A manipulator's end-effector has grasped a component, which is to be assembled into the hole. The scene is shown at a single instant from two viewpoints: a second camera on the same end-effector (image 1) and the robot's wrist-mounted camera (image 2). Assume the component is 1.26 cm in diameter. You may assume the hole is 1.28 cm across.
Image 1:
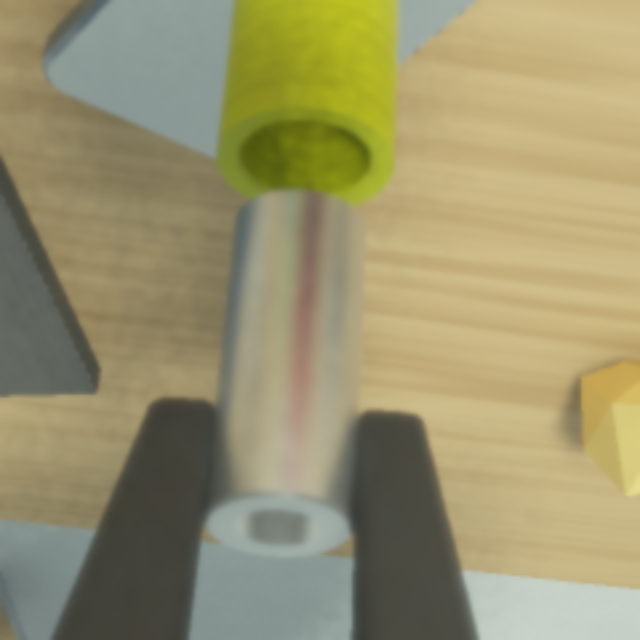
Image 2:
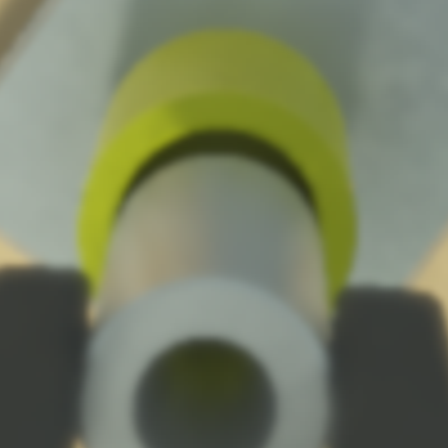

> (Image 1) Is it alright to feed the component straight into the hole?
Yes. It's lined up and straight, so guide it straight in.
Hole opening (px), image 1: [305, 161]
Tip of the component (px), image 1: [300, 228]
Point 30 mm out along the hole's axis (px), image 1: [284, 448]
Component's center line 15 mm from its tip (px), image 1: [290, 371]
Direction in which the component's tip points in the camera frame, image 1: [0.02, -0.75, 0.66]
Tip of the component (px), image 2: [215, 262]
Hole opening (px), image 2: [217, 231]
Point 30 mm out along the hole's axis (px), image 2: [207, 369]
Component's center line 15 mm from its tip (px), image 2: [210, 329]
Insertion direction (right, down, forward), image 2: [-0.05, -0.01, 1.00]
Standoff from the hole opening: 0.8 cm
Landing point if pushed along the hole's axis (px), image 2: [217, 231]
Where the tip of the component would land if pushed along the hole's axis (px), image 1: [305, 162]
